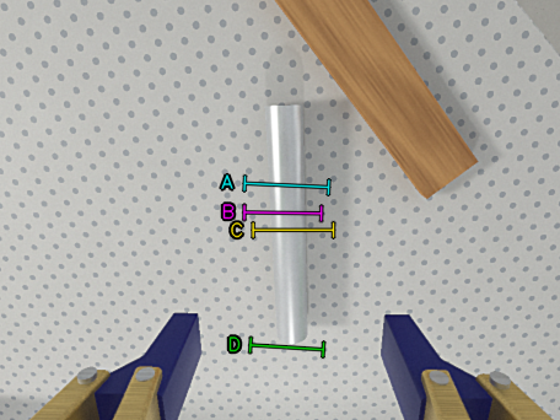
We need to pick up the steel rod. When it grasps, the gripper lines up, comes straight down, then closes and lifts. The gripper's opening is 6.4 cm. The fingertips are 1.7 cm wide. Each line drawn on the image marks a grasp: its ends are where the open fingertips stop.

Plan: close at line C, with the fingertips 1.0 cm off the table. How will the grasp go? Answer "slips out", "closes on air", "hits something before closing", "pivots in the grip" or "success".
success
